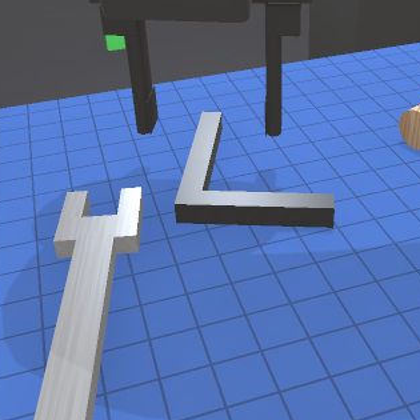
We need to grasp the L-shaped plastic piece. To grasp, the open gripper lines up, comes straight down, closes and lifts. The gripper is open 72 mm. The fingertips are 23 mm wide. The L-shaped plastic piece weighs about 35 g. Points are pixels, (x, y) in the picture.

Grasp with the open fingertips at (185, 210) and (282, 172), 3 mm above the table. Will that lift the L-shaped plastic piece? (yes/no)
no
